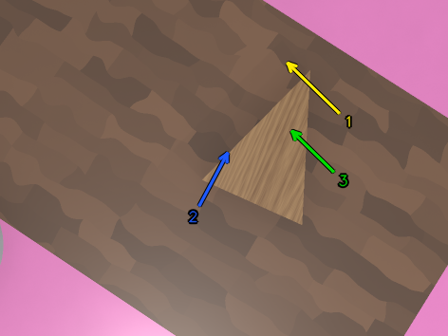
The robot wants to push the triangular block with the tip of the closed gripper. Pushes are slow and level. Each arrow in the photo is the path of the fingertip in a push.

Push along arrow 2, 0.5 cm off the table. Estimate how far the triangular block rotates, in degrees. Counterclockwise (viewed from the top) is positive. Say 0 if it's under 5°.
-29
